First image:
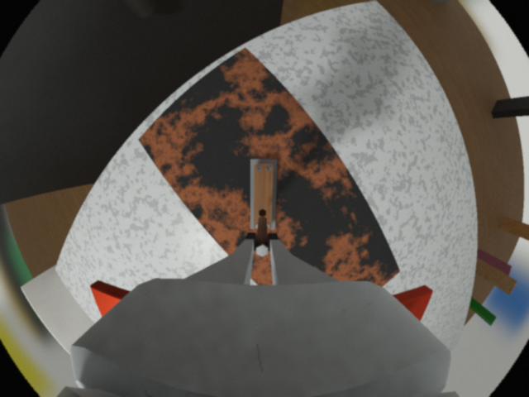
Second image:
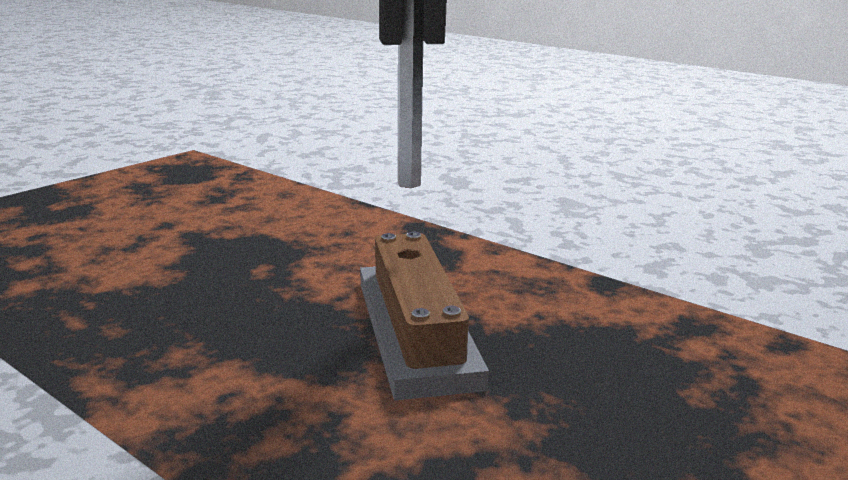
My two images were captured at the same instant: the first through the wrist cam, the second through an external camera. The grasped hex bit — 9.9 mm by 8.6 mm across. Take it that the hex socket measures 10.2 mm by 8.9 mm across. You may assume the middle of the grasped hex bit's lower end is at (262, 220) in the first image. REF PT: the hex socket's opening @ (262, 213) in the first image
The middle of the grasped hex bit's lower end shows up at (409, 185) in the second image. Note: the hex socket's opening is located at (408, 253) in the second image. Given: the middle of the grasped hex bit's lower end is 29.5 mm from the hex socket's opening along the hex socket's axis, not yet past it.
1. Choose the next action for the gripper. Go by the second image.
It's lined up and straight, so guide it straight in.

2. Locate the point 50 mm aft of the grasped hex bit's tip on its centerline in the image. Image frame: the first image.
(262, 238)

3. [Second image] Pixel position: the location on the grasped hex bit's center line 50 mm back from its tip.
(410, 55)

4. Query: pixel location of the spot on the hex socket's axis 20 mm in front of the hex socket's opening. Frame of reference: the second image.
(409, 207)

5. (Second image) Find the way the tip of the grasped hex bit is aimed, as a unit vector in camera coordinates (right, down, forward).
[-0.02, 0.92, 0.38]

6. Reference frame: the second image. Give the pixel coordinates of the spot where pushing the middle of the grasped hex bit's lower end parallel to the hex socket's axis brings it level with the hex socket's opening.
(408, 253)

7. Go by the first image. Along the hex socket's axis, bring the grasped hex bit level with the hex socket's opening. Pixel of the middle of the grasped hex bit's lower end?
(262, 213)
